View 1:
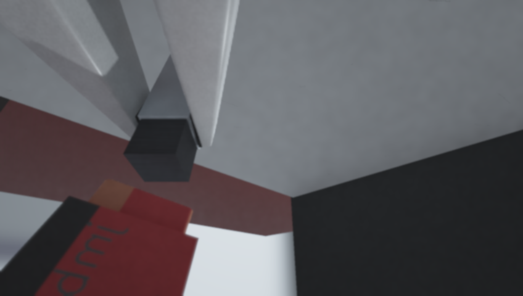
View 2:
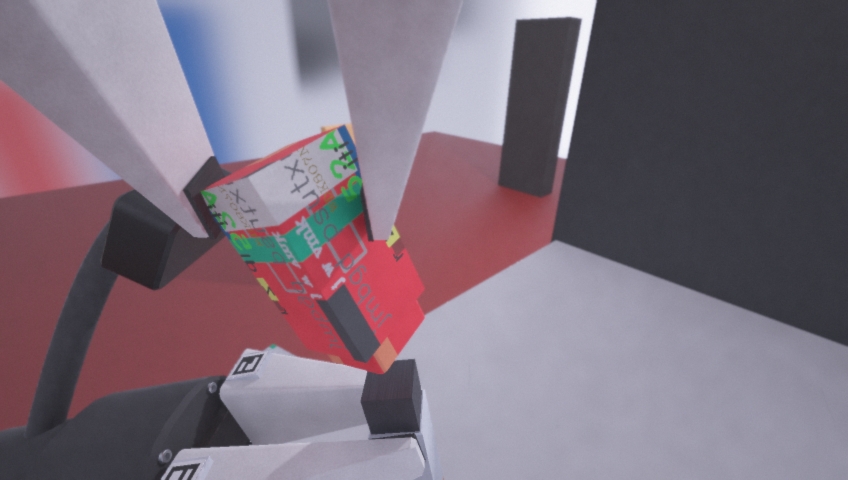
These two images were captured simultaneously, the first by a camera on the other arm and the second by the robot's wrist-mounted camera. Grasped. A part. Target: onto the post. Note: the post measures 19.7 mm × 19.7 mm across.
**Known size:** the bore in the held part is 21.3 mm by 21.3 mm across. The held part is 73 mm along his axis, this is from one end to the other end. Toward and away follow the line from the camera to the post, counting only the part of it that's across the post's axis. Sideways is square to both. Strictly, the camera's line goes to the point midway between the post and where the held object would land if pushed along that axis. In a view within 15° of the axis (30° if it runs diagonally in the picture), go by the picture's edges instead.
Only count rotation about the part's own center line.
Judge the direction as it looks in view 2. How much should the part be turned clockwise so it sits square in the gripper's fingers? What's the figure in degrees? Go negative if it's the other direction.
-31
